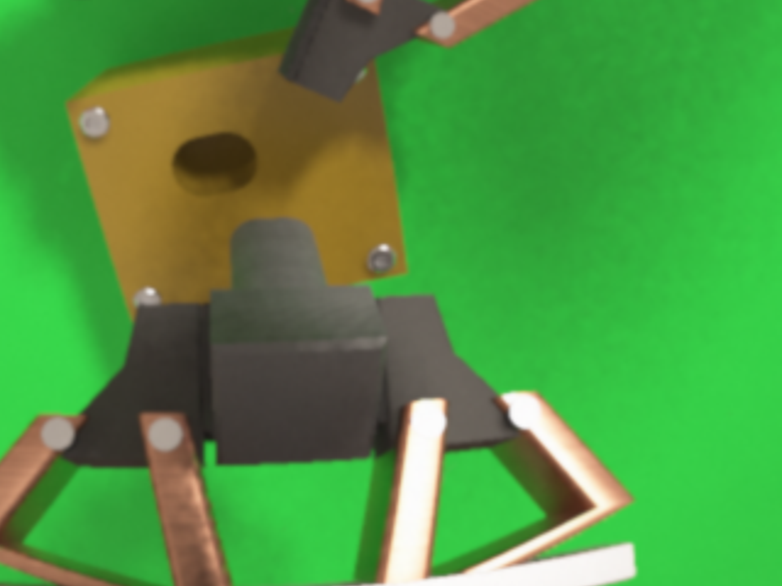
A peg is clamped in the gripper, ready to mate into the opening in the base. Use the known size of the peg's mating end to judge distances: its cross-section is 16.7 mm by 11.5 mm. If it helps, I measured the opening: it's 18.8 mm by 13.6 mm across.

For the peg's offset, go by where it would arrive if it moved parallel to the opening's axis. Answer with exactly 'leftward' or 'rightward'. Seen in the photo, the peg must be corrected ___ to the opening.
leftward
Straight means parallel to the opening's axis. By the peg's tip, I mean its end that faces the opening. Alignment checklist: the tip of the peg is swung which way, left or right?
left
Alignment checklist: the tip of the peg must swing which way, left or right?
right
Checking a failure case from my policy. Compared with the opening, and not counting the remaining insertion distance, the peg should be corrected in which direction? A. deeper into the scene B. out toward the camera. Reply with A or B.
B
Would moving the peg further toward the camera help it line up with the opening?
Yes
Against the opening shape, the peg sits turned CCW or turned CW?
CW
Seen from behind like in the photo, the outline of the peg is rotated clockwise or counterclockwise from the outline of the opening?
clockwise
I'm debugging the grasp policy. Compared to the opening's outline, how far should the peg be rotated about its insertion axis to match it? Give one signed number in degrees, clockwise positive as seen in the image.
-12°
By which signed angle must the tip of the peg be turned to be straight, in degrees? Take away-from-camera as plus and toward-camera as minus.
+5°
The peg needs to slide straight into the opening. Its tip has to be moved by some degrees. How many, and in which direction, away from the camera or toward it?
5 degrees, away from the camera.
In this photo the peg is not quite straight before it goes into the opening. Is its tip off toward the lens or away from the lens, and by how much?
Toward the lens, 5°
